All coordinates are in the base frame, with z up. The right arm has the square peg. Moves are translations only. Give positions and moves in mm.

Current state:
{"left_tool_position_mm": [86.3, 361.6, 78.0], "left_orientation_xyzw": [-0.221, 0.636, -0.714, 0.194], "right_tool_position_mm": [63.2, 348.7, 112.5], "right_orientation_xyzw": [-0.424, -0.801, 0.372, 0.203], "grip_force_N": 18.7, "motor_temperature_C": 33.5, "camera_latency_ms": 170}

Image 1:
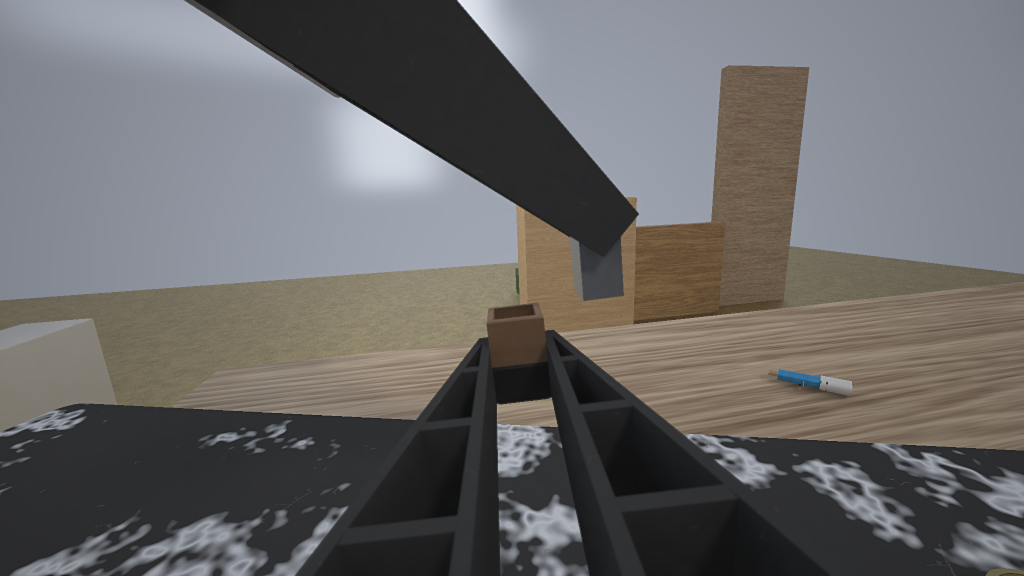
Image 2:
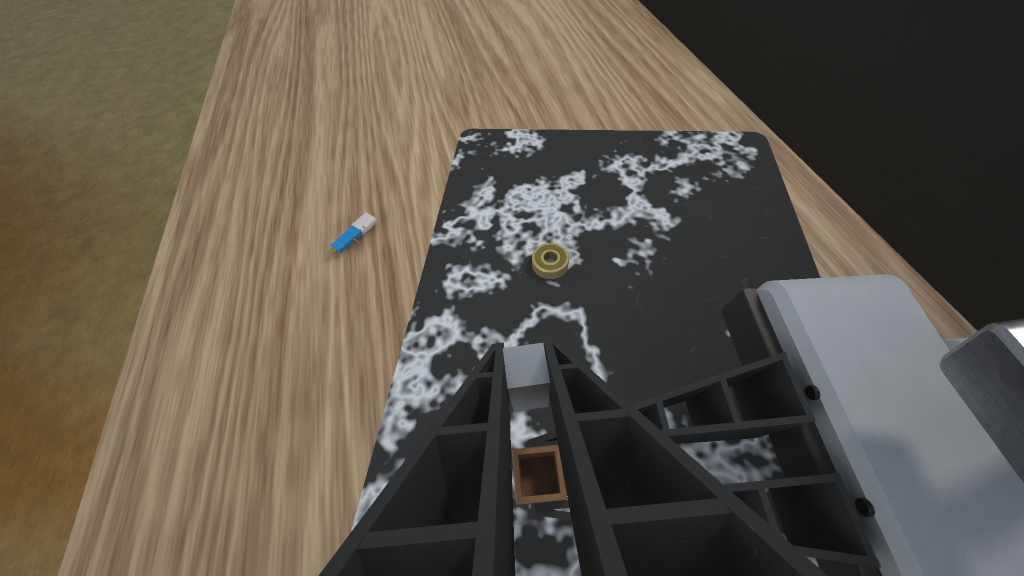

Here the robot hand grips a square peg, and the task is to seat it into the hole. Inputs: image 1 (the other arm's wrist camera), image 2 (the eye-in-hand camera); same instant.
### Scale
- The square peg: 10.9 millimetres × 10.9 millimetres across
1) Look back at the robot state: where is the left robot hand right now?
[86.3, 361.6, 78.0]
